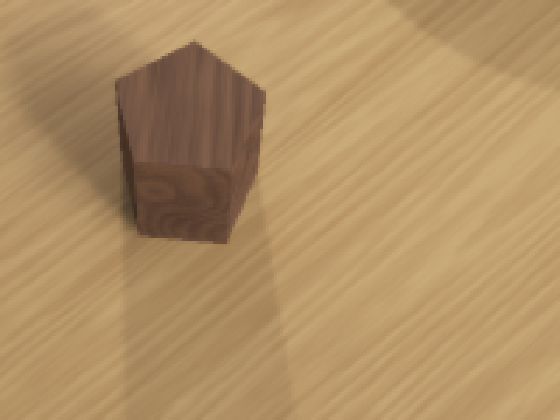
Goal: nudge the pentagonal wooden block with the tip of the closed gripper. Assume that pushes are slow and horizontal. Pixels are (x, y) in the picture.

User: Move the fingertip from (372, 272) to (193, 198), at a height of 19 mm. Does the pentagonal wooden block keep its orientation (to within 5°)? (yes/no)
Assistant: no
